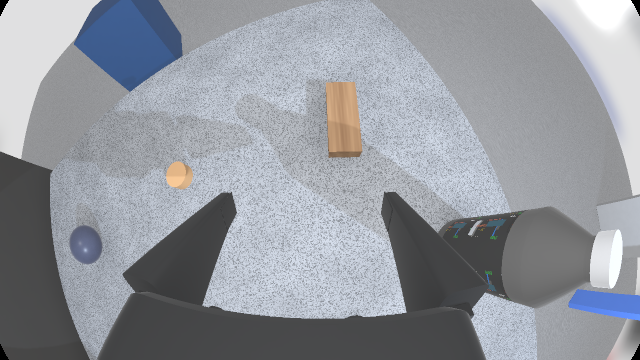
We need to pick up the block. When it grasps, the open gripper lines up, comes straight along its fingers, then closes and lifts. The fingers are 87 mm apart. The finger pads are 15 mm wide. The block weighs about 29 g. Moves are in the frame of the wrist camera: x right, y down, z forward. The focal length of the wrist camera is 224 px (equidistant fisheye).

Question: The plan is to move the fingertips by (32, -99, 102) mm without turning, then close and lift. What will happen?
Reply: It's held firmly, and lifts cleanly.

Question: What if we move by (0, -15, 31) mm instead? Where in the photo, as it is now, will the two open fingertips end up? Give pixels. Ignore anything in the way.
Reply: (249, 177) and (370, 177)

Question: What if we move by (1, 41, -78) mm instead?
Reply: (169, 343) and (439, 355)

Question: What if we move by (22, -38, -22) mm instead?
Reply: (260, 129) and (432, 130)

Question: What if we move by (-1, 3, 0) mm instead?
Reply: (233, 207) and (380, 207)

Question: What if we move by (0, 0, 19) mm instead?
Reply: (244, 200) and (374, 199)

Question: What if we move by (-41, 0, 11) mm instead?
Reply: (188, 199) and (311, 201)

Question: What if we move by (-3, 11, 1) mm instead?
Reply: (231, 219) and (377, 220)

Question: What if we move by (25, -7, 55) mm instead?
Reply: (288, 188) and (392, 187)
